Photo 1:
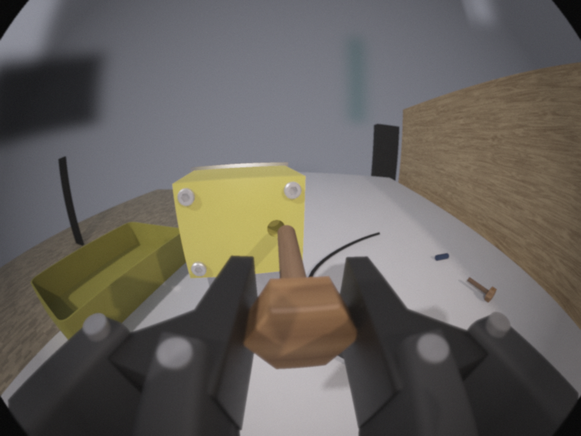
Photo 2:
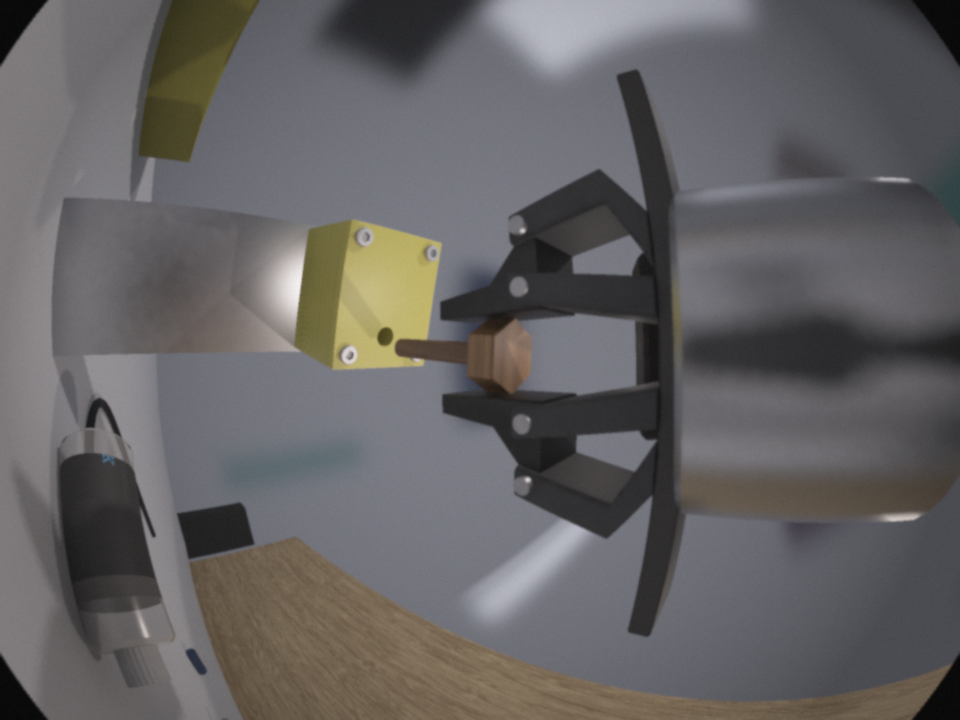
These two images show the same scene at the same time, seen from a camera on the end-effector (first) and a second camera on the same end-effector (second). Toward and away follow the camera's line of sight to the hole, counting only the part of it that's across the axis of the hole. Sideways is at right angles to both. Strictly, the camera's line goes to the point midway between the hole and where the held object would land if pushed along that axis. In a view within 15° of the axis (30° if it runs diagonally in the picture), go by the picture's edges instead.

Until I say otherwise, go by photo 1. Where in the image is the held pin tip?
(286, 233)
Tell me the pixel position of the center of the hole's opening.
(276, 228)
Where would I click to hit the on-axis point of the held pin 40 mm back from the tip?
(297, 308)
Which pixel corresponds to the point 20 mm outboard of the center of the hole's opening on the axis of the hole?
(286, 251)
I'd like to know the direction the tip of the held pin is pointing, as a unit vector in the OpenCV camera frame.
[-0.08, -0.34, 0.94]
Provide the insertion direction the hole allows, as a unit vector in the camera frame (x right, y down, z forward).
[-0.23, -0.34, 0.91]
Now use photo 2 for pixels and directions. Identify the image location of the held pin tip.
(401, 347)
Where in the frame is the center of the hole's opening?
(385, 336)
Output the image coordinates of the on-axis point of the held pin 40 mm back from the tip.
(486, 354)
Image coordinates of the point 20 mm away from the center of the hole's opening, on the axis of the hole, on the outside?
(417, 346)
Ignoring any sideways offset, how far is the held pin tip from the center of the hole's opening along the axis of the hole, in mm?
9.1 mm
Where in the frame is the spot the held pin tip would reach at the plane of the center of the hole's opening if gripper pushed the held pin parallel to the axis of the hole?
(387, 343)
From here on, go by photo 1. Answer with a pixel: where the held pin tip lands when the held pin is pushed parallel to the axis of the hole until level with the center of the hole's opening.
(281, 224)
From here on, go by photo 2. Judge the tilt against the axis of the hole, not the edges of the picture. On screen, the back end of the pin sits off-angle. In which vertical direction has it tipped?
Up
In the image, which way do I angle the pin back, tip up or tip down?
Tip up
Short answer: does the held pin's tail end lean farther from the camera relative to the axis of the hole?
no
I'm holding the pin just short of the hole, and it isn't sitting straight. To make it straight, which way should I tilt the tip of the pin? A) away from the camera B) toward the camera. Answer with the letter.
B
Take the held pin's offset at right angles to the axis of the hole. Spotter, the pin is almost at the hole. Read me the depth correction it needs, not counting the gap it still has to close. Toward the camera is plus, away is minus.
+2.1 mm
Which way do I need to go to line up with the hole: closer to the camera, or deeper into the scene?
Closer to the camera.
